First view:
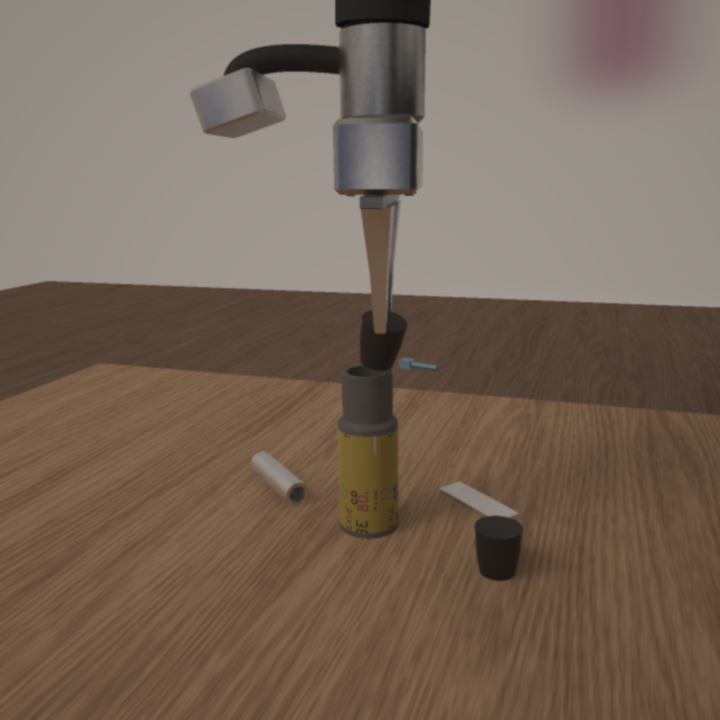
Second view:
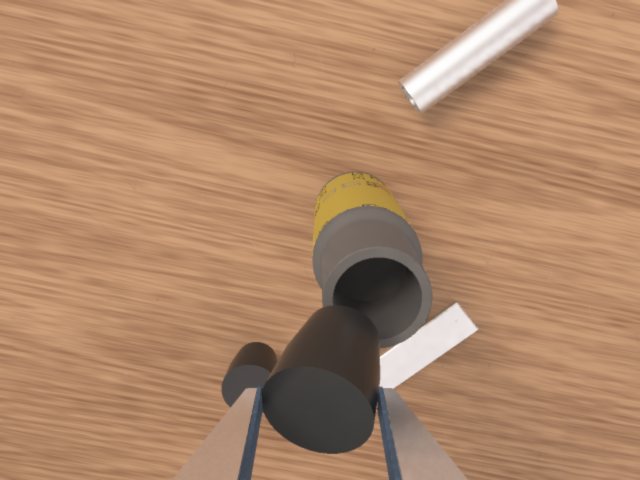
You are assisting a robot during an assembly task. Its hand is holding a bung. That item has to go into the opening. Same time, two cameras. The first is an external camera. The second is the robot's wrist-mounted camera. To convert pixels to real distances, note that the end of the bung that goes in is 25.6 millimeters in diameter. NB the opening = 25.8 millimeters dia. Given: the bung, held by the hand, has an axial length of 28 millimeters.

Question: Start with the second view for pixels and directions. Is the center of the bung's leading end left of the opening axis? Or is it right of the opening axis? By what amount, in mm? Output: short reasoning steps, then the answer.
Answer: Leading end at [342, 336], opening at [377, 299]
Gap along the axis ≈ 8.9 mm
Pushed straight in, it lands at [340, 322]
Its miss has a component of 39.6 px left
Scale that way ≈ 3.45 px/mm
Offset = 39.6 / 3.45 = 11.5 mm
So: 11.5 mm left
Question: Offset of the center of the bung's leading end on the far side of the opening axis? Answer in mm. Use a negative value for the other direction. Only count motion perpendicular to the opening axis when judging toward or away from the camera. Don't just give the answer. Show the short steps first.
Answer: The second view: leading end at [342, 336], opening at [377, 299]
The first view: leading end at [376, 361], opening at [367, 371]
Let g be the gap along the axis, d the offset away from the second view's camera, and s the offset to the right in the second view
s ≈ -11.5 mm
In the second view it looks 7.5 mm out along the axis: 0.41 g + 0.91 d + 0.08 s = 7.5
In the first view it looks 5.5 mm out along the axis: 0.96 g + 0.02 d + 0.27 s = 5.5
Solving: g = 8.9 mm, d = 5.3 mm
So: 5.3
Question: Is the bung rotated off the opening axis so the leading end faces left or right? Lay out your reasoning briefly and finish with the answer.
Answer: Leading end at [342, 336]
20 mm back along its center line: [324, 387]
If it were straight, that would be at [345, 375]
The difference has a component of 22.9 px left
At about 4.12 px/mm, that's 22.9 / 4.12 = 5.6 mm
Its rear end leans asin(5.6 / 20) = 16° that way, so its leading end points right
So: Right
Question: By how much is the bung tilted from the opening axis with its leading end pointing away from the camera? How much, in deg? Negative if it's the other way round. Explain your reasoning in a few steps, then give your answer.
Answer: Leading end at [342, 336]
20 mm back along its center line: [324, 387]
If it were straight, that would be at [345, 375]
The difference has a component of 11.2 px away from the camera
At about 3.63 px/mm, that's 11.2 / 3.63 = 3.1 mm
Its rear end leans asin(3.1 / 20) = 9° that way, so its leading end points toward the camera
So: -9
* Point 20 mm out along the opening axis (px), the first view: [366, 339]
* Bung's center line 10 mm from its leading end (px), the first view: [379, 347]
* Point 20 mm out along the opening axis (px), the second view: [385, 331]
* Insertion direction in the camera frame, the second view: [0.00, -0.29, 0.96]
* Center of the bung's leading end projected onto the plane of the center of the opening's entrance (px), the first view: [376, 375]
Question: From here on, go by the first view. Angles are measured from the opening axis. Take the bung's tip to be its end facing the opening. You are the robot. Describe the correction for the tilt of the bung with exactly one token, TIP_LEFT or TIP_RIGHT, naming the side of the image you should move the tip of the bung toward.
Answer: TIP_RIGHT
